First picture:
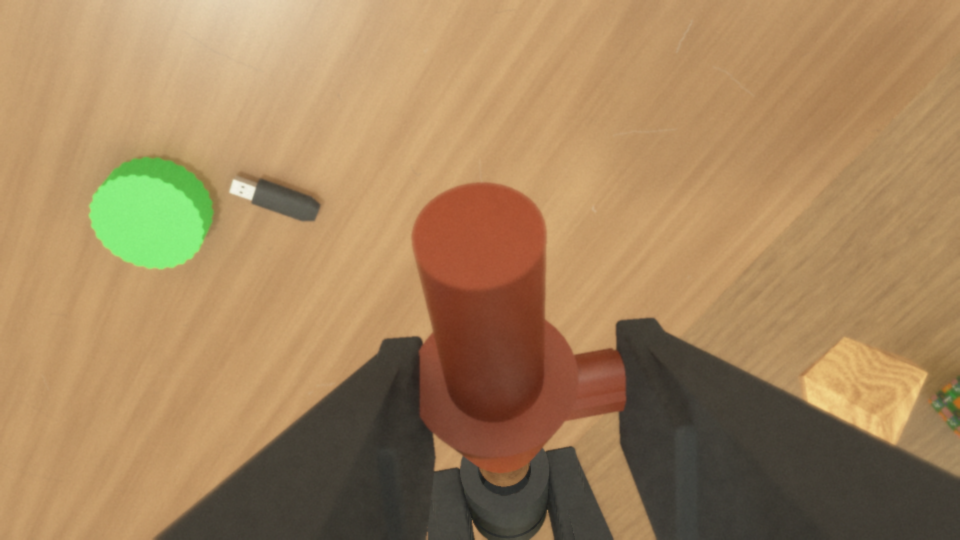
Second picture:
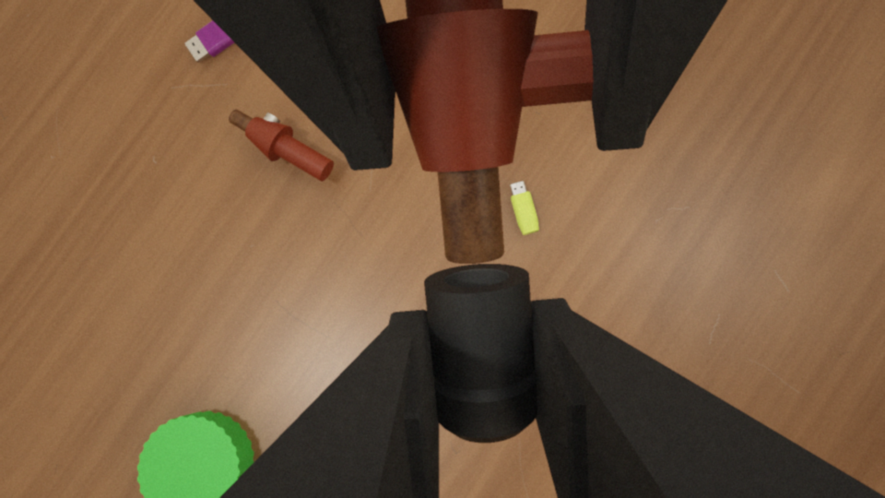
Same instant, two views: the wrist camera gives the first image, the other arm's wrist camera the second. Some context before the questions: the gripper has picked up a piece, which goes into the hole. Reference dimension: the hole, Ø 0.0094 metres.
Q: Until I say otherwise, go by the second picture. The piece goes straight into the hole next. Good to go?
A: Yes. It's lined up and straight, so push it straight in.
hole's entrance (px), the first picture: [504, 468]
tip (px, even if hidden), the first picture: [504, 461]
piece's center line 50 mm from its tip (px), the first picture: [487, 310]
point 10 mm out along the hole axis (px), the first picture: [502, 447]
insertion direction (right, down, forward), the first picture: [0.06, 0.57, 0.82]
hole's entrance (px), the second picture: [476, 277]
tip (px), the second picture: [475, 256]
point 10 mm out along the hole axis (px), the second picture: [471, 211]
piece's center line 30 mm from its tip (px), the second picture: [457, 45]
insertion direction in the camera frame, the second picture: [0.09, 0.97, 0.23]
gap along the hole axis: 3.2 mm
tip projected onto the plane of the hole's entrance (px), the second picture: [476, 277]
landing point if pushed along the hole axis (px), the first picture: [504, 468]
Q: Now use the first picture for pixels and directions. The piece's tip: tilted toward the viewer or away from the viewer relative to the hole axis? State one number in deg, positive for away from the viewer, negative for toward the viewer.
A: 0
